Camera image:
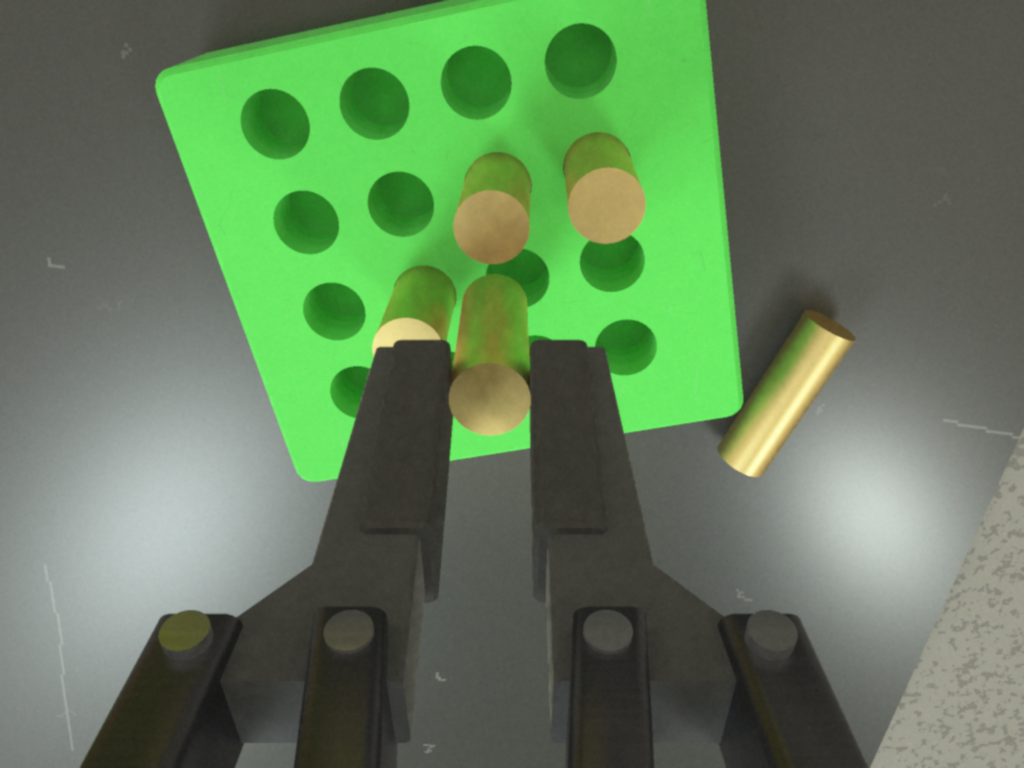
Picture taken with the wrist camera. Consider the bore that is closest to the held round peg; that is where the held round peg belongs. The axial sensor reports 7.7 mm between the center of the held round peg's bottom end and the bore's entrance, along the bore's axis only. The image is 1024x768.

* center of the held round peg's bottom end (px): x=494, y=304
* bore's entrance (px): x=517, y=278
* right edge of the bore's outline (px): x=549, y=281
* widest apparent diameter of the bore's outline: 64 px
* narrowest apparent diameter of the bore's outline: 60 px
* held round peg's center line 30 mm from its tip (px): x=490, y=386
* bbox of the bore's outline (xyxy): [485, 248, 549, 308]
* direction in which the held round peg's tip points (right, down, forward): [0.00, -0.45, 0.89]
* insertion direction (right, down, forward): [0.02, -0.46, 0.89]
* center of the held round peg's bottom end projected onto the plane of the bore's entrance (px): x=496, y=288
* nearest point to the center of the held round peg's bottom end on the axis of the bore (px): x=516, y=295
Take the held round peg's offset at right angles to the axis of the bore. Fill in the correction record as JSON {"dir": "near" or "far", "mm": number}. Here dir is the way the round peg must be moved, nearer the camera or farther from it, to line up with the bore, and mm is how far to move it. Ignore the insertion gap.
{"dir": "near", "mm": 2.1}
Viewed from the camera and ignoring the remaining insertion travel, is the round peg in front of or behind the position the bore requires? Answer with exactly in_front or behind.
behind
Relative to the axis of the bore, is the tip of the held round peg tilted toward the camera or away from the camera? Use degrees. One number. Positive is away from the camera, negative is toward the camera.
+1
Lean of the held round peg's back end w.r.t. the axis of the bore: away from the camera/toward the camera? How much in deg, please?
toward, 1°
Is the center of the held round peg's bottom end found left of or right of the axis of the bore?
left
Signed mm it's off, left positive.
3.5 mm
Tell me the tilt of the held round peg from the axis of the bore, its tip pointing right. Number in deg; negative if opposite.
-1
